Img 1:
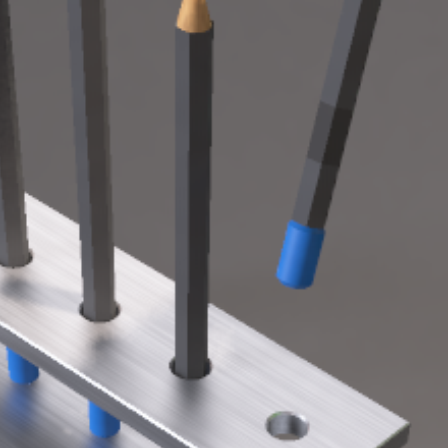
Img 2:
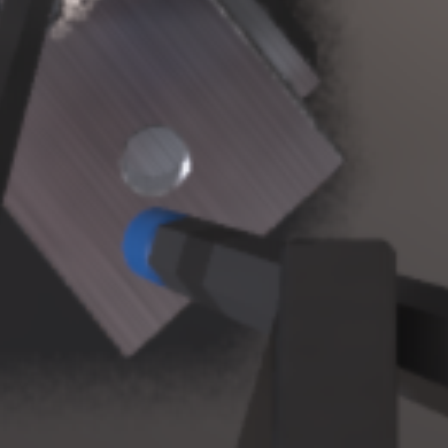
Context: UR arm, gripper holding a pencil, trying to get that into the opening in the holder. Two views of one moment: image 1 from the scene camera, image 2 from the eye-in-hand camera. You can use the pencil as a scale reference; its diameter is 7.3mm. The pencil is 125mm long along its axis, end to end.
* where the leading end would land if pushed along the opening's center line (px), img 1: (284, 416)
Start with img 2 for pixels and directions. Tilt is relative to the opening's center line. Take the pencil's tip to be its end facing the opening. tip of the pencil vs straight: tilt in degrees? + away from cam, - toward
+16°
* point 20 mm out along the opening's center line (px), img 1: (292, 351)
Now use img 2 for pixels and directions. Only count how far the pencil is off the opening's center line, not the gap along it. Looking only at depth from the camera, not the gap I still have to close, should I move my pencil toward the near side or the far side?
Toward the far side.
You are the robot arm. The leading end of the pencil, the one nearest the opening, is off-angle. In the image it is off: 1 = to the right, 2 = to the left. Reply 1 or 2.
2
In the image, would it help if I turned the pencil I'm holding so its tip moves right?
Yes
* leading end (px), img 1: (293, 284)
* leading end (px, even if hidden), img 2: (152, 242)
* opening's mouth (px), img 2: (154, 160)
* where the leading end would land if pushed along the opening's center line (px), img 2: (153, 137)
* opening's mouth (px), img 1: (287, 425)
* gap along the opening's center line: 0.0342 m
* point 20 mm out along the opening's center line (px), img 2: (153, 219)
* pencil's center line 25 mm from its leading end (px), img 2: (210, 263)
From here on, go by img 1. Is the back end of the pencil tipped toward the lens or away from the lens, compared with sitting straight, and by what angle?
Away from the lens, 19°
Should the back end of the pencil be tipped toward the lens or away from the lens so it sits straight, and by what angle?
Toward the lens, 19°
